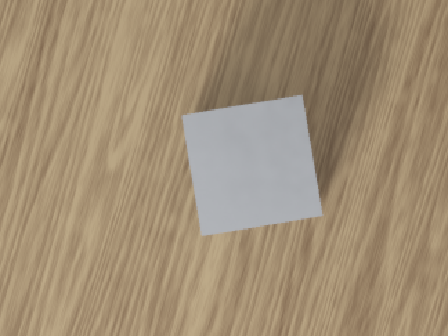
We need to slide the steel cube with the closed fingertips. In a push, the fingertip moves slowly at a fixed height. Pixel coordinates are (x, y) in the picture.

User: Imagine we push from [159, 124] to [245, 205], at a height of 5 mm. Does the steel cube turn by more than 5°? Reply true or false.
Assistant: true
